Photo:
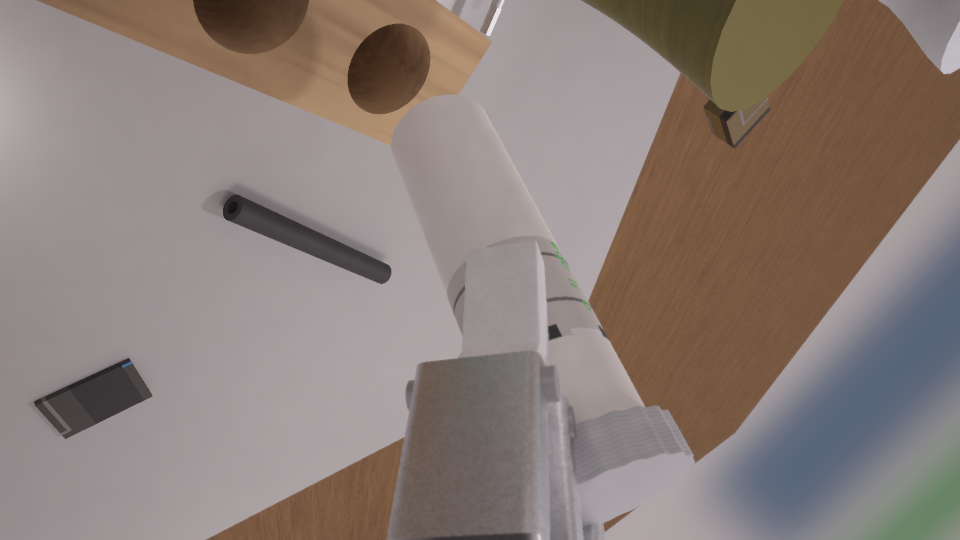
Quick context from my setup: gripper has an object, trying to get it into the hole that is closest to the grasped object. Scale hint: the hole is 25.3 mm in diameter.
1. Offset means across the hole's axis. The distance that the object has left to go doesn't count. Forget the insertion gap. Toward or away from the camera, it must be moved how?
Away from the camera

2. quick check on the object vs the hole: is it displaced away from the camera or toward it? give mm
toward the camera, 2 mm

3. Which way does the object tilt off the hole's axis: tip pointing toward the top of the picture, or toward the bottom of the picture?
Up

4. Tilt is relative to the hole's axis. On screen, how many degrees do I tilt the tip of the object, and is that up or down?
16°, down

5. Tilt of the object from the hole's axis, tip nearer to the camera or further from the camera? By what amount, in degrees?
8° further

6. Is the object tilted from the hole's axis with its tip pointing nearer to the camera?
No

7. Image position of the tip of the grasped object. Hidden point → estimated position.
(439, 134)

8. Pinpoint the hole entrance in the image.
(390, 70)

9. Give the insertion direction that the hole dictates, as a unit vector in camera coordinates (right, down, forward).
[-0.59, -0.61, 0.52]

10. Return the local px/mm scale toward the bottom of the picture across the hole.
3.8

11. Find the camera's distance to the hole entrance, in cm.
18.0 cm

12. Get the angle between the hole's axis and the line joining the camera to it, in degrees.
41

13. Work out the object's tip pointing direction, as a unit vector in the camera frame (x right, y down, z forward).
[-0.33, -0.75, 0.57]

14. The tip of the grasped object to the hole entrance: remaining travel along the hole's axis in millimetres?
30 mm

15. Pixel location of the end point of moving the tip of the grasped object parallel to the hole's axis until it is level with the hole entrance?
(376, 78)
